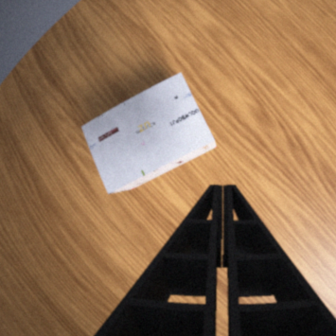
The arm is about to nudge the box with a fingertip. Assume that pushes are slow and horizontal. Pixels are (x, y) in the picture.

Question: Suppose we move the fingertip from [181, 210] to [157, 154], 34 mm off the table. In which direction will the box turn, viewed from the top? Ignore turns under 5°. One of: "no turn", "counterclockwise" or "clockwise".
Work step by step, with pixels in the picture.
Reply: In the picture, it goes mostly up.
The center of mass is at [152, 137].
The push's line passes through the center of mass.
Pushing up, through the center of mass, slides it with almost no turn.
Answer: no turn
